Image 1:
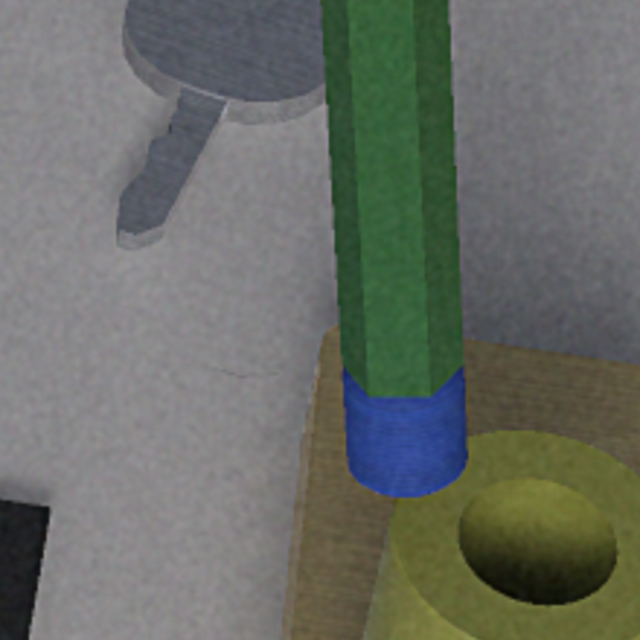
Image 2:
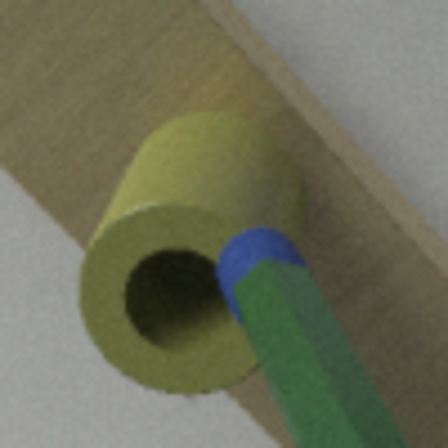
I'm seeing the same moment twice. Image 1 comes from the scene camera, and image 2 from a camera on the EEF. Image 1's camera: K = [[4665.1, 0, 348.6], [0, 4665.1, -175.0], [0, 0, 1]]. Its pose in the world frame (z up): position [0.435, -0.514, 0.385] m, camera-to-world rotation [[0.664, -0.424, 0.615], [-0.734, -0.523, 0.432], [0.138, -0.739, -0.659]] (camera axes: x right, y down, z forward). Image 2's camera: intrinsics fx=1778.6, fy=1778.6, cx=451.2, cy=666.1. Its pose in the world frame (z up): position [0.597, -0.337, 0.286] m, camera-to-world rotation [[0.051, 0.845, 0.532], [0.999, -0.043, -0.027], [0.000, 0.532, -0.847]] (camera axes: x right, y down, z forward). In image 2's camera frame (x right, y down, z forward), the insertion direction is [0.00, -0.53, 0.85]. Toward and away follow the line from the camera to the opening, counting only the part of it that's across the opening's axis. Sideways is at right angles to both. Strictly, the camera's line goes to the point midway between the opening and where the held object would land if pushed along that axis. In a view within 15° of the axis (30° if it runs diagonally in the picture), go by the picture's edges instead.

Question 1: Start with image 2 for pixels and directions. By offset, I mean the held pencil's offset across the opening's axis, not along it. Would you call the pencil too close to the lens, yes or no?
Yes

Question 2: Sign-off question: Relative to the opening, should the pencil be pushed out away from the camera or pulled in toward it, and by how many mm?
Out away from the camera, 10.1 mm

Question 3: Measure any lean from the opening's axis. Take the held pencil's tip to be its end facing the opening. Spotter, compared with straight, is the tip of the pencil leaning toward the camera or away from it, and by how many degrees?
Away from the camera, 5°

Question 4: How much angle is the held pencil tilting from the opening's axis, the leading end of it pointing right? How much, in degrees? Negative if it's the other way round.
-14

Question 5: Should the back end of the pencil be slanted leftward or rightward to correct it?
It should be slanted leftward.
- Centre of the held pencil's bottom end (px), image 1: [407, 466]
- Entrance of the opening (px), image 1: [537, 541]
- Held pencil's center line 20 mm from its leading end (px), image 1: [399, 288]
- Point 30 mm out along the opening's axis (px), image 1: [594, 320]
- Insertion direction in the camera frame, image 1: [-0.14, 0.74, 0.66]
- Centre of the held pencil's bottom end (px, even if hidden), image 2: [258, 266]
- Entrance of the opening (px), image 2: [179, 301]
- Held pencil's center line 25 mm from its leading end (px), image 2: [294, 337]
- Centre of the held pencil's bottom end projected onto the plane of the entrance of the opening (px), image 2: [262, 253]
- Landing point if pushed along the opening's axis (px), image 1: [400, 500]

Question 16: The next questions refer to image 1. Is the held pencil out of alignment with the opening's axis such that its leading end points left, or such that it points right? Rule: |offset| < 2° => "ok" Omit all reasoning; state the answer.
Right

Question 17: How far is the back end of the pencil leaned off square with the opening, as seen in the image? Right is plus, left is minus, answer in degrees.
-12°
